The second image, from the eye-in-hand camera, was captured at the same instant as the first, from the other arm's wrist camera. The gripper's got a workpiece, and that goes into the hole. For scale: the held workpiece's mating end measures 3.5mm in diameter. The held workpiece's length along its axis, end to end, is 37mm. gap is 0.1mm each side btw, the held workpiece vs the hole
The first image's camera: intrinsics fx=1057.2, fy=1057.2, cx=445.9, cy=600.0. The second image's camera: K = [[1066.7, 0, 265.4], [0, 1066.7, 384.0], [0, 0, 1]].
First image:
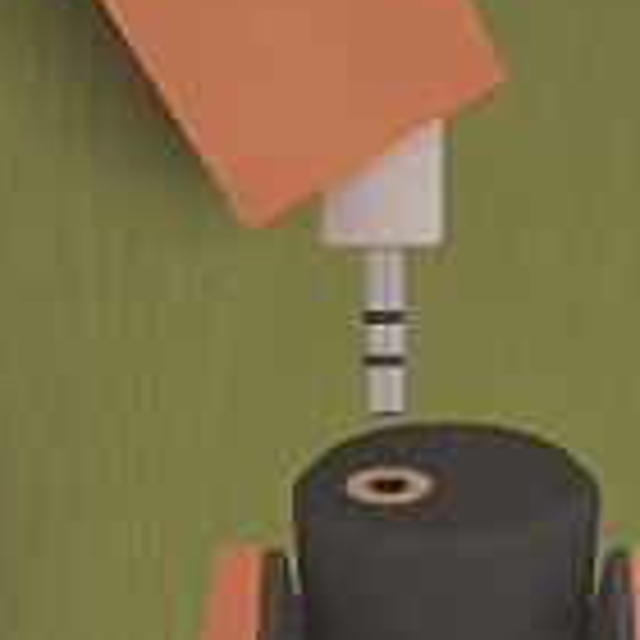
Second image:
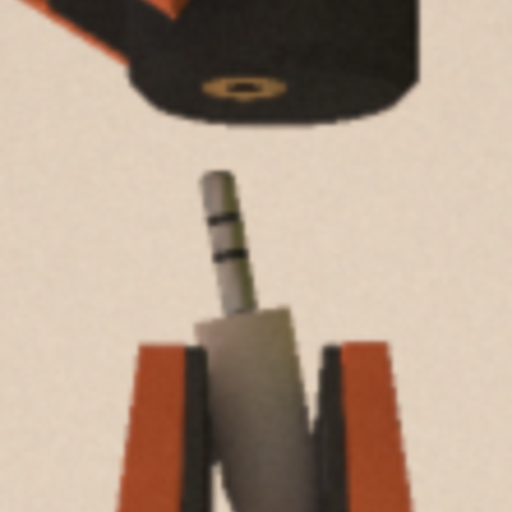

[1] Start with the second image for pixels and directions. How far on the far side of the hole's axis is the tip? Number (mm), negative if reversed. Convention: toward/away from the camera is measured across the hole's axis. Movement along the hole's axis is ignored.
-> 0.2
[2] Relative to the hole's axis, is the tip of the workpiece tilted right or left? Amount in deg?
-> Left, 10 deg
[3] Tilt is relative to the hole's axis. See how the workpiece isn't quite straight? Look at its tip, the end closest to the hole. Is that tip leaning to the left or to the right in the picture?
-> Left
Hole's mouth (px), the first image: (388, 485)
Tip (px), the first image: (385, 413)
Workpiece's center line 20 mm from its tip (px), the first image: (380, 162)
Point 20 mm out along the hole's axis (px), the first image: (381, 264)
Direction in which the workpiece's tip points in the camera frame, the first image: [0.00, 0.93, 0.36]
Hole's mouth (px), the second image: (244, 87)
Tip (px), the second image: (215, 172)
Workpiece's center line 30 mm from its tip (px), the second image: (270, 477)
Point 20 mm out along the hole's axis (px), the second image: (246, 295)
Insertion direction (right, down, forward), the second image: [-0.01, -1.00, -0.03]
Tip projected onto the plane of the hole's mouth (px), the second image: (215, 88)
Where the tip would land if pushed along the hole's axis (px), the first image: (388, 498)
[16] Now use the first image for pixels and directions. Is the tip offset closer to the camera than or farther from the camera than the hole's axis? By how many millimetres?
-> Closer, 2.9 mm
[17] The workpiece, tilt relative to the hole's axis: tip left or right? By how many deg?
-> Left, 1 deg
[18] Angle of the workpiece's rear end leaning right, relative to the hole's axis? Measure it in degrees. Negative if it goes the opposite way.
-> 1
